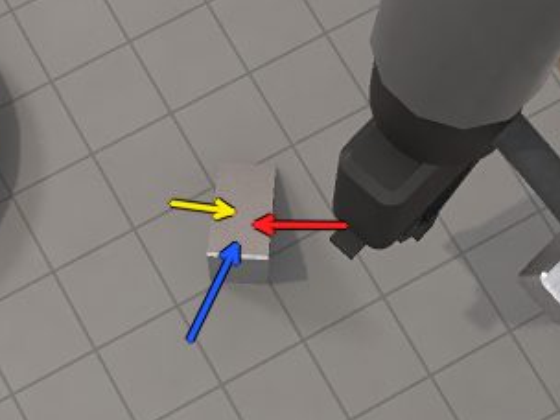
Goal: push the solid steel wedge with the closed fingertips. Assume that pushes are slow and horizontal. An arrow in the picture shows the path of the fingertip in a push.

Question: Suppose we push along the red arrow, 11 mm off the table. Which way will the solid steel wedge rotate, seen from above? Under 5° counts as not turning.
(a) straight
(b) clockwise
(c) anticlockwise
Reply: c
